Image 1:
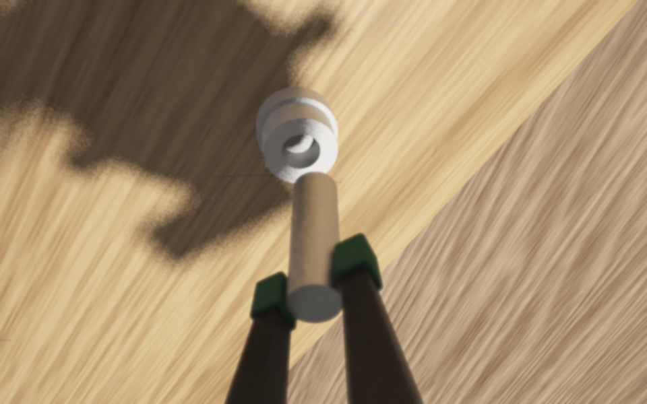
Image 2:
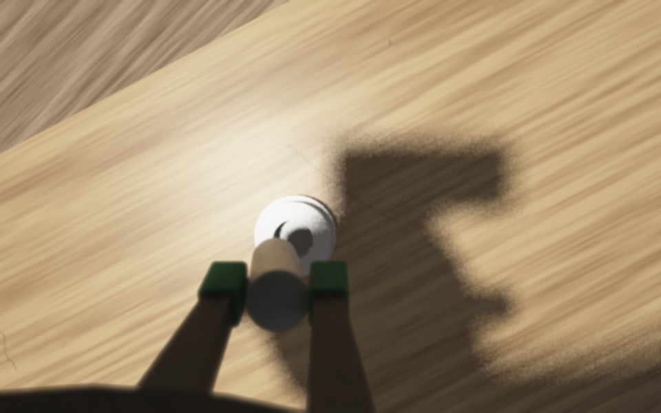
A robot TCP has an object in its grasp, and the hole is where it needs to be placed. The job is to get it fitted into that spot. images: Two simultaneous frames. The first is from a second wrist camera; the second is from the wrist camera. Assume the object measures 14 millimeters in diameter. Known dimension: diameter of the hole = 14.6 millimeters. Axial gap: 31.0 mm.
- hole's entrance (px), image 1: [300, 152]
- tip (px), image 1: [315, 189]
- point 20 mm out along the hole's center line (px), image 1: [306, 181]
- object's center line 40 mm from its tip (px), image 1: [314, 279]
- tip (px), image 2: [274, 260]
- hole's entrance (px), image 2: [292, 240]
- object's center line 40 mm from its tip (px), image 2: [277, 291]
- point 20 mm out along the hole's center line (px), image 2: [288, 246]
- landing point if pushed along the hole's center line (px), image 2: [283, 247]
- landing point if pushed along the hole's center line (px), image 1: [305, 142]

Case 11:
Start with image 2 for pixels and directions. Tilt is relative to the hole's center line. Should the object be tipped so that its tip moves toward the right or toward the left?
Its tip should move toward the right.

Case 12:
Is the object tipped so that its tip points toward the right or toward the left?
Its tip points toward the left.

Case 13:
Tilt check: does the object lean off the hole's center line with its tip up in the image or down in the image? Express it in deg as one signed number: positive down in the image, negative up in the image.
-2

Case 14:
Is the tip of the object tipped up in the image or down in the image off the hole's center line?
up

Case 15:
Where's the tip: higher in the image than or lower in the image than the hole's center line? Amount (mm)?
lower, 2.9 mm

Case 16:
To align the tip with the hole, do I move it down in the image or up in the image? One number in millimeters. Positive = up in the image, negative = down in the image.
2.9

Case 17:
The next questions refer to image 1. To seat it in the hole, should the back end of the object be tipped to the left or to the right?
right

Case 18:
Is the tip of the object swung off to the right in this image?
Yes.
